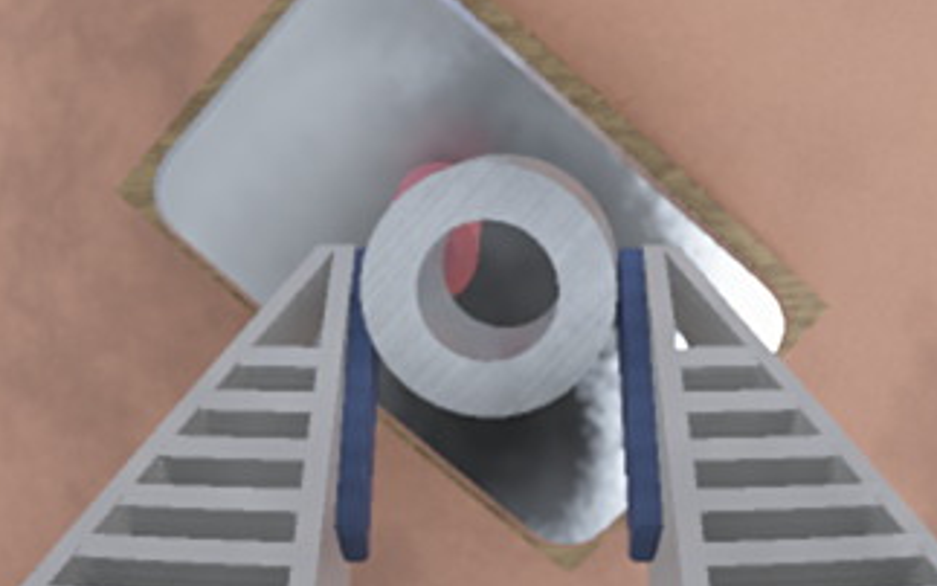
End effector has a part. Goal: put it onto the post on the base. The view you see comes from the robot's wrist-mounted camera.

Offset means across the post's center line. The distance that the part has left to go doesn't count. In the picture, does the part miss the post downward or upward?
It misses upward in the picture.

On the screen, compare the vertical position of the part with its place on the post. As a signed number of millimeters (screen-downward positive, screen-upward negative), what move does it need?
+2 mm

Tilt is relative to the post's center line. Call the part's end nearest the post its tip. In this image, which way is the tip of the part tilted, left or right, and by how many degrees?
Right, 5 degrees

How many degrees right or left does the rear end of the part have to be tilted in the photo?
5° right.

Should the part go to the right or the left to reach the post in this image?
The left

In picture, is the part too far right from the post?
Yes

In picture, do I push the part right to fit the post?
No

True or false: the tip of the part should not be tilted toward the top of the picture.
False

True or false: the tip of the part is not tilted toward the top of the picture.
True
